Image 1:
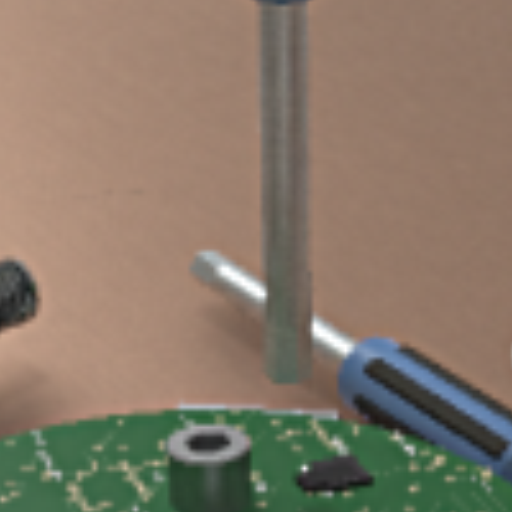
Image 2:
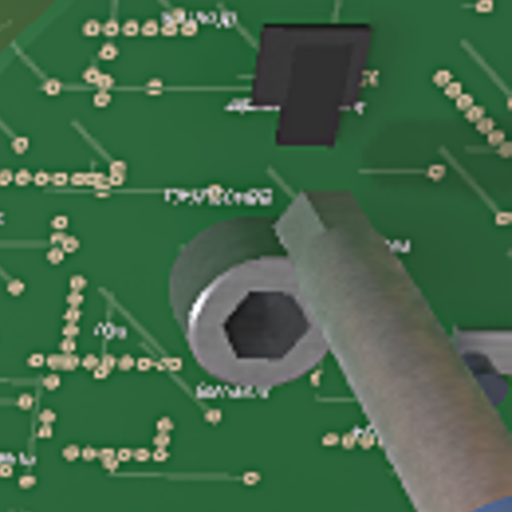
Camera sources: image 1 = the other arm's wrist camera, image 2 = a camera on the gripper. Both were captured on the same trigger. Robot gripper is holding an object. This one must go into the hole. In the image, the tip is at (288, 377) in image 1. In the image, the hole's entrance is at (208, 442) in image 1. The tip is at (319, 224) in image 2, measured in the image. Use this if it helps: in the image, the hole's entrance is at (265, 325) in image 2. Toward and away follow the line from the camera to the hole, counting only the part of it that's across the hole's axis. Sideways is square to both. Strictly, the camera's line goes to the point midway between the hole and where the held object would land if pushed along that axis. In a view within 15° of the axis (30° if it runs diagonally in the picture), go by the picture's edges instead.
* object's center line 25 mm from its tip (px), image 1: (286, 227)
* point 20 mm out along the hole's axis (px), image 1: (202, 326)
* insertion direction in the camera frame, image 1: [0.03, 0.86, 0.51]
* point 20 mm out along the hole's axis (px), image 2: (319, 427)
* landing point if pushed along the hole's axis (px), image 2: (295, 186)
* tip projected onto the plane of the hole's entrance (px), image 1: (289, 426)

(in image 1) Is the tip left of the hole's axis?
no

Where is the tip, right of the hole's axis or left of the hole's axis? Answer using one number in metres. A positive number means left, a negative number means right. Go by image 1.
-0.0130

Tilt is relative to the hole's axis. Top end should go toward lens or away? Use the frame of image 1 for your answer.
toward

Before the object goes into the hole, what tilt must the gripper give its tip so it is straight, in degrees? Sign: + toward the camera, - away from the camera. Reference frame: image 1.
-3°

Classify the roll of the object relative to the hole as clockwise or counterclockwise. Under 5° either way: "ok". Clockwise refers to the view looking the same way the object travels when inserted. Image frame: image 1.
ok

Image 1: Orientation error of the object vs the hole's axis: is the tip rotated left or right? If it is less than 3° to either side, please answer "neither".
neither

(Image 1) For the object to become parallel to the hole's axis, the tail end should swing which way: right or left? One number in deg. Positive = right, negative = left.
-1

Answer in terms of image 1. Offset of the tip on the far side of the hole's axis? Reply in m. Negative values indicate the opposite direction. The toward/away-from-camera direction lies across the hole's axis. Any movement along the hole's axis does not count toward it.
0.0045

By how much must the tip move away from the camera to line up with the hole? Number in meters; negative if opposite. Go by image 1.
-0.0045

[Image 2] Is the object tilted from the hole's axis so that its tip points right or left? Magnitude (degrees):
right, 1°
